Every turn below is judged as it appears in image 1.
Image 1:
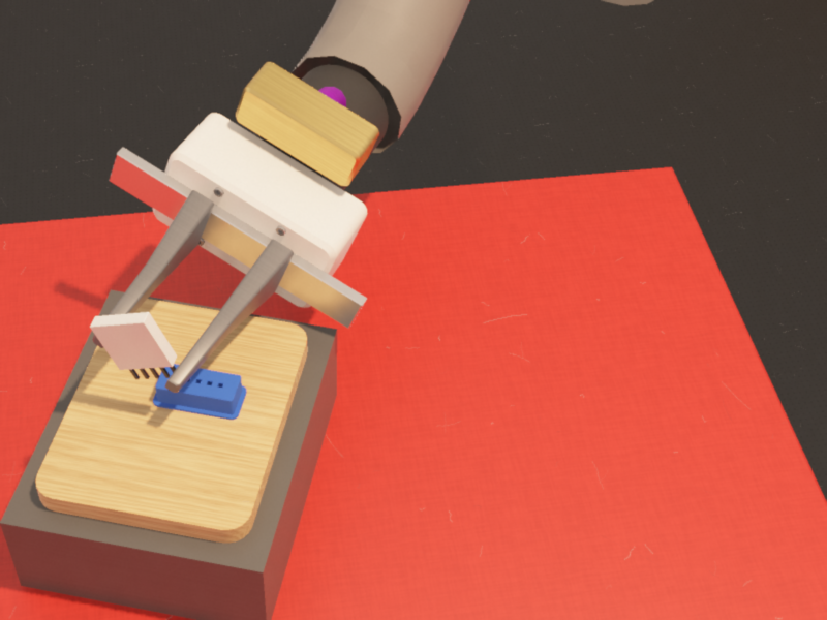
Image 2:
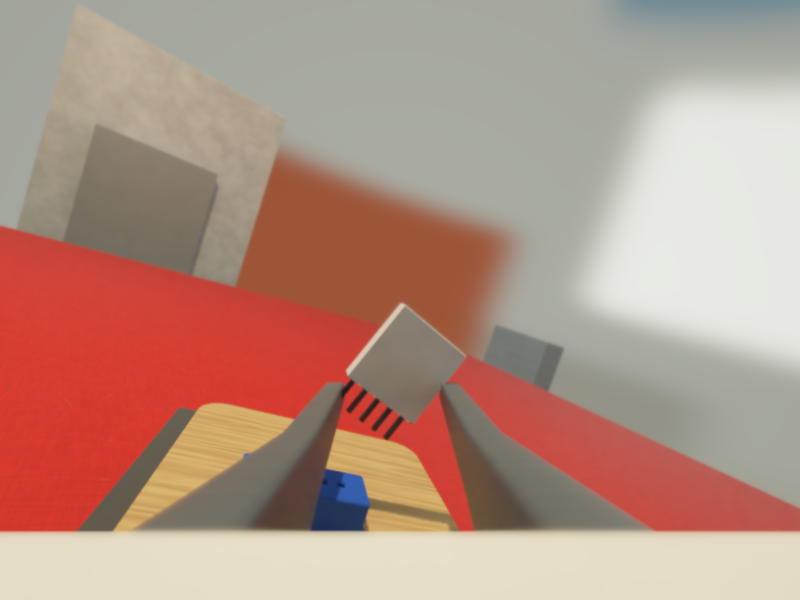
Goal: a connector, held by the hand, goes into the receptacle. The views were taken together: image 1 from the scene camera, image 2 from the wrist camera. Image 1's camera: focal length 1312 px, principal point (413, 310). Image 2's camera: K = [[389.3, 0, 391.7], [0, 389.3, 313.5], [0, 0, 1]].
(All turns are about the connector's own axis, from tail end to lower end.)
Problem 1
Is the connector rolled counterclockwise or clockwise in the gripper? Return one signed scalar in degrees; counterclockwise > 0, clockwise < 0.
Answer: +15

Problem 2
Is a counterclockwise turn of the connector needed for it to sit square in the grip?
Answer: No
